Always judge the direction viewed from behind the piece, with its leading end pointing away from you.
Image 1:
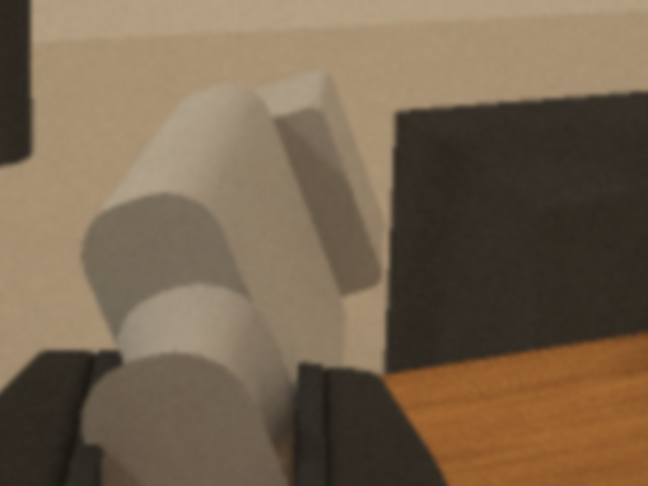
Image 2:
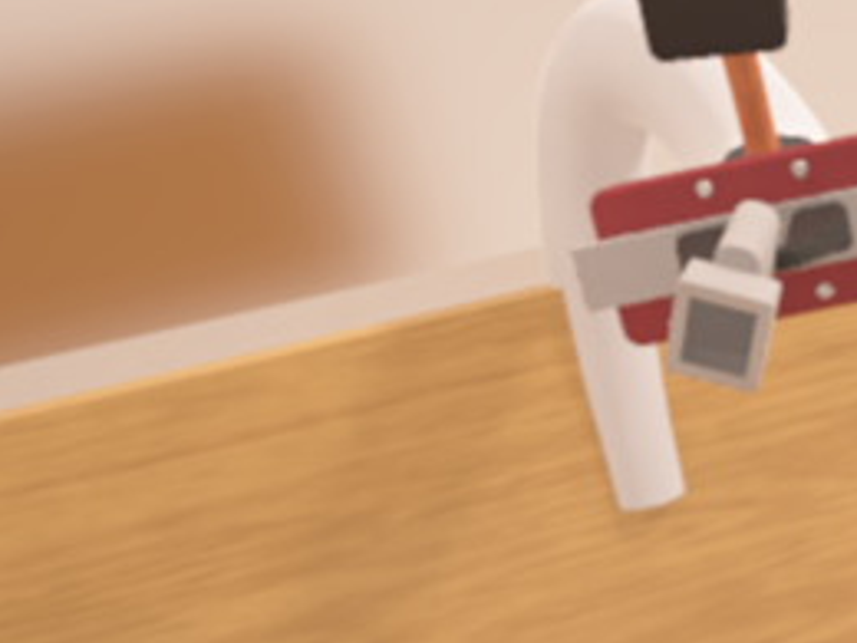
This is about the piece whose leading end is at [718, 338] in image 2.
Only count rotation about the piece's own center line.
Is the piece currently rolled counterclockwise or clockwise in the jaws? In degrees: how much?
Counterclockwise, 25°
